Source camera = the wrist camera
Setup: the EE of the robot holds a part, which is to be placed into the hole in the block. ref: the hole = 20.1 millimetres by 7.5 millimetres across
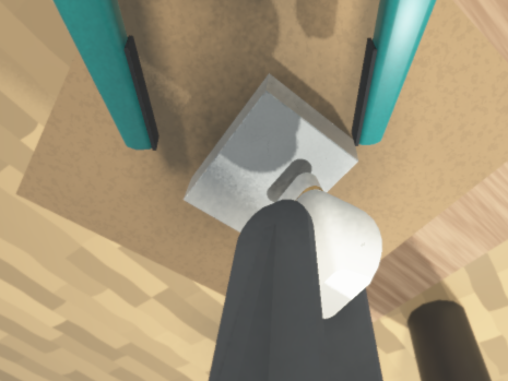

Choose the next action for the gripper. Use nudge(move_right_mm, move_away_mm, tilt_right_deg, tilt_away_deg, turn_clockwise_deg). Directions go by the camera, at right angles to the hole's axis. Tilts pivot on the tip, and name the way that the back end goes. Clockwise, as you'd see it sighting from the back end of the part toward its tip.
nudge(-1.5, 2.1, -17, -6, 1)
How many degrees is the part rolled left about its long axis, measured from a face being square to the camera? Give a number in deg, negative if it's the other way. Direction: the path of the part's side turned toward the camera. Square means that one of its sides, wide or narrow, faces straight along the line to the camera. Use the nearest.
35
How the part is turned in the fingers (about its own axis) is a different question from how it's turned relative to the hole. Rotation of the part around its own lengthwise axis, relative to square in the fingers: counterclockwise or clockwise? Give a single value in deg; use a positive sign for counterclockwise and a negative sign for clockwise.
21
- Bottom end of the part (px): x=292, y=195
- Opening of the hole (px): x=288, y=181
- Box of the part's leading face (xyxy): [271, 172, 315, 216]
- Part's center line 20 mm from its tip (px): x=311, y=241
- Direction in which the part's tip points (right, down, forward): [-0.28, -0.70, 0.66]
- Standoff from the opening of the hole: 11.0 mm
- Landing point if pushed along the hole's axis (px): x=293, y=176
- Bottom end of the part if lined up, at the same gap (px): x=287, y=200
